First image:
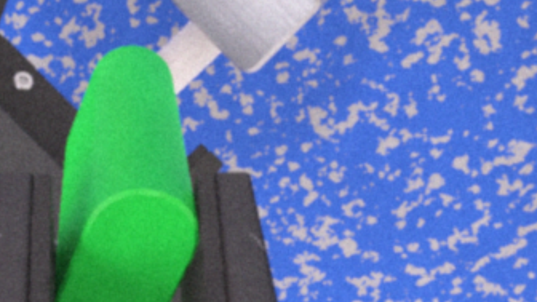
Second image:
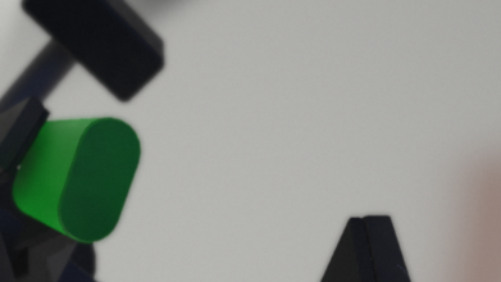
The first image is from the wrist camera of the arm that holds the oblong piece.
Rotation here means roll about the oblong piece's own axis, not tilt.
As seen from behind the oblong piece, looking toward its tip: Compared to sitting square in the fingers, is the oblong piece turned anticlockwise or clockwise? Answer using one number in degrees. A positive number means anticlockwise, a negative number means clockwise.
-19
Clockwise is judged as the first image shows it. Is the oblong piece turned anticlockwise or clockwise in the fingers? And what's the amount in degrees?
Clockwise, 19°
